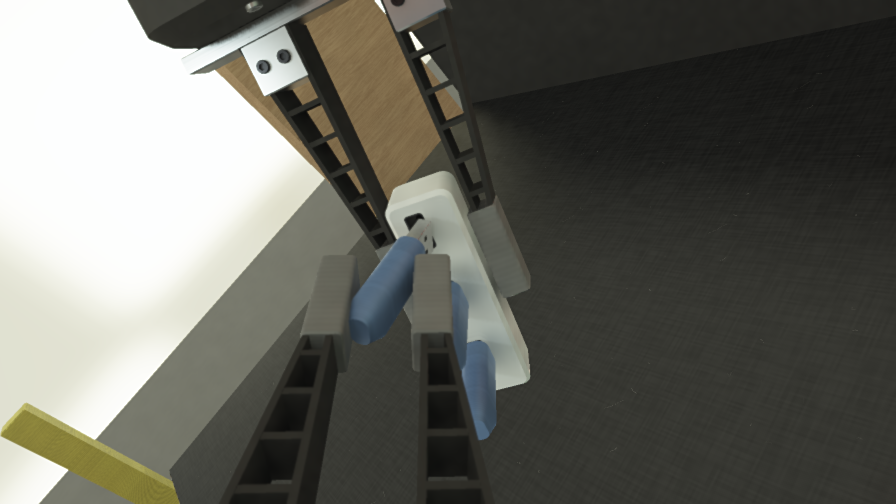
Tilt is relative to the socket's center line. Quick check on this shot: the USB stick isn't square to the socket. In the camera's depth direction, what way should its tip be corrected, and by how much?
Away from the camera, 9°
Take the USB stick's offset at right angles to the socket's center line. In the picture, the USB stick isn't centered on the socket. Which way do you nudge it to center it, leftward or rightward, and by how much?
Leftward, 2.0 mm
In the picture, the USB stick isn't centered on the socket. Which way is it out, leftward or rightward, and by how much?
Rightward, 2.0 mm
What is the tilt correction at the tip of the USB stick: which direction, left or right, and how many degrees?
Left, 15°
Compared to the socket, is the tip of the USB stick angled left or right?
Right.
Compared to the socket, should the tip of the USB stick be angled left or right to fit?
Left.
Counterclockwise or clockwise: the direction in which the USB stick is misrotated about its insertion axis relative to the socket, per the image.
clockwise
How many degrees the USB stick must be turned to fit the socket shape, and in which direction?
21° counterclockwise
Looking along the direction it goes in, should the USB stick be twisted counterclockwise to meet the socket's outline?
Yes.
